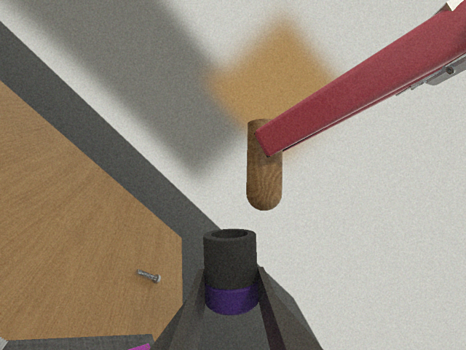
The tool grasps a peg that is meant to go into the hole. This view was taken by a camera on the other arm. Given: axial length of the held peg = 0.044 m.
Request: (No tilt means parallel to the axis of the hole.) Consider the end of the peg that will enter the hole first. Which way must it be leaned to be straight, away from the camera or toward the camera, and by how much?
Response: Away from the camera, 6°
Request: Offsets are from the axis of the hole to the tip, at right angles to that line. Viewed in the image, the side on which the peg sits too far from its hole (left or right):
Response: Right
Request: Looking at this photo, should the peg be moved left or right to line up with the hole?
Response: It should be moved left.
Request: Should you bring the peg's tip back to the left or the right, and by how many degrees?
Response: The right, 3°
